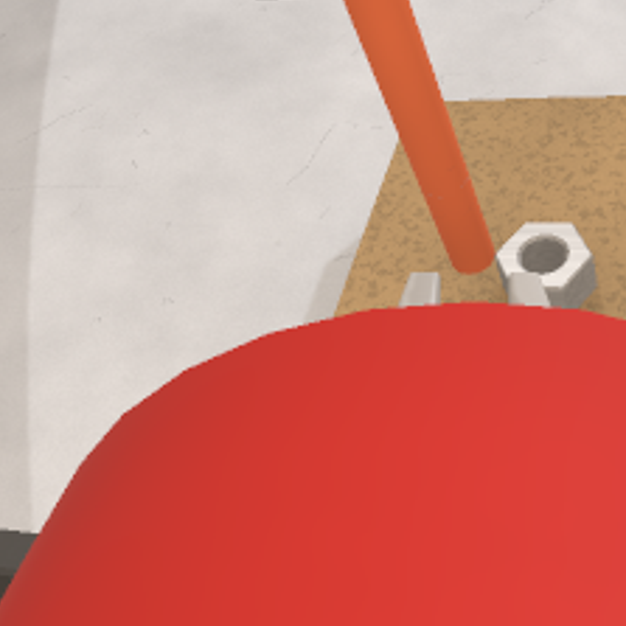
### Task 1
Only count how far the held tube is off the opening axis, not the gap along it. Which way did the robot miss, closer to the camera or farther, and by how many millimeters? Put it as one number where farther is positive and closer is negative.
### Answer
-3 mm
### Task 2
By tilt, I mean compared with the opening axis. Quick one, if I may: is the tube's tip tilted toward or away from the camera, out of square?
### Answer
Away
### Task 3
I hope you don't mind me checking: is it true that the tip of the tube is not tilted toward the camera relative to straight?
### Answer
Yes
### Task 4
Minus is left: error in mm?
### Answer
-13 mm
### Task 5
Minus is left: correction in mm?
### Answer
13 mm
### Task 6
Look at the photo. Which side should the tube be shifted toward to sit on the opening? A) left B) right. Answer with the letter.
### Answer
B
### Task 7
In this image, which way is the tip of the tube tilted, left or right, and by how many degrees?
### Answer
Right, 2 degrees
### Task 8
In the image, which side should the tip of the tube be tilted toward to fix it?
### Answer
Left
